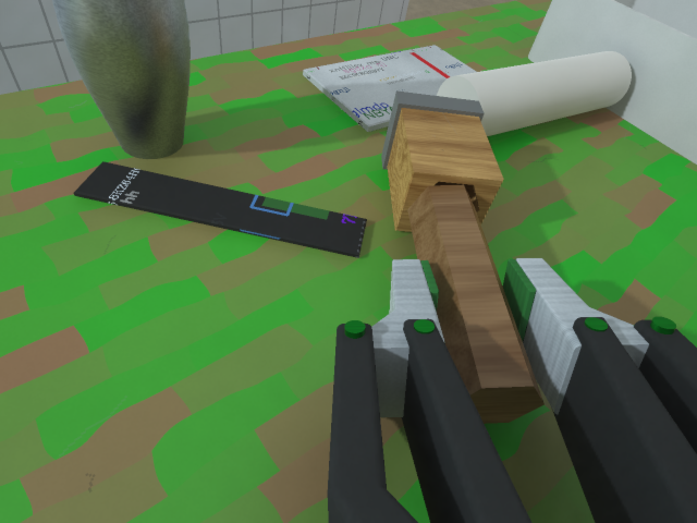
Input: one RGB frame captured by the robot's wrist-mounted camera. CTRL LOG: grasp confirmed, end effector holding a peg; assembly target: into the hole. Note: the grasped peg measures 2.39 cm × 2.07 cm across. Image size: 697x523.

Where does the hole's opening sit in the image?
(446, 207)

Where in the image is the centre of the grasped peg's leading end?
(441, 208)

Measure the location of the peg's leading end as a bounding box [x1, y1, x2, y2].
[409, 185, 473, 230]

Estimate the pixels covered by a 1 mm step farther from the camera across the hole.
2.1

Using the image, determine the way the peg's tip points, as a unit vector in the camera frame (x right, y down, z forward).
[-0.05, -0.74, 0.67]

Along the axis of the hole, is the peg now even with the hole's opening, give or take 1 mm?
yes

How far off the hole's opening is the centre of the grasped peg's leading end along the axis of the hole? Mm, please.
0.5 mm

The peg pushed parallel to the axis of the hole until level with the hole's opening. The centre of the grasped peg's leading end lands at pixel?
(441, 207)

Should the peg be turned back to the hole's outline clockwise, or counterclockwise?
clockwise

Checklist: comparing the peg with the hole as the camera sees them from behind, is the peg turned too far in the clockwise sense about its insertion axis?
No

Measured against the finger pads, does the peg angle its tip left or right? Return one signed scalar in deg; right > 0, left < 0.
-1.6

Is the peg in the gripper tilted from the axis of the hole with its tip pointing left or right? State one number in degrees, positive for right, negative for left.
-1.7

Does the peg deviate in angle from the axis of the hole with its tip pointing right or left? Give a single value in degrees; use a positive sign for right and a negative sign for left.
-1.7
